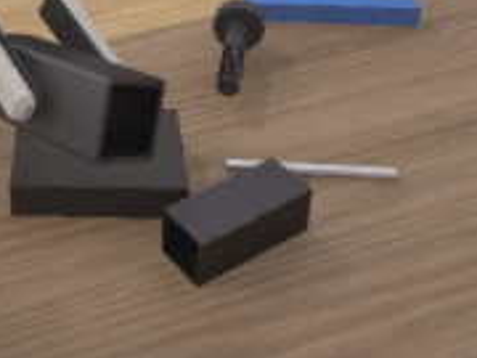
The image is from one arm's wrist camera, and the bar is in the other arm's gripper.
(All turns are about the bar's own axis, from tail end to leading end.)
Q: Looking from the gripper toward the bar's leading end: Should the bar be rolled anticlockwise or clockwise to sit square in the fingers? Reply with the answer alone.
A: Clockwise
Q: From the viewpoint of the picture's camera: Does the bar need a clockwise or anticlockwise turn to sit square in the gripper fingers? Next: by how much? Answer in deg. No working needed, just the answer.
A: 13° anticlockwise
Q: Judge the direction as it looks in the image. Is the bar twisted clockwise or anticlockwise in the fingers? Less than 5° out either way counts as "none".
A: Clockwise
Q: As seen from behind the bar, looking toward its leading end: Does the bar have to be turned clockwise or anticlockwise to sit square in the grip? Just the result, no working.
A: Clockwise
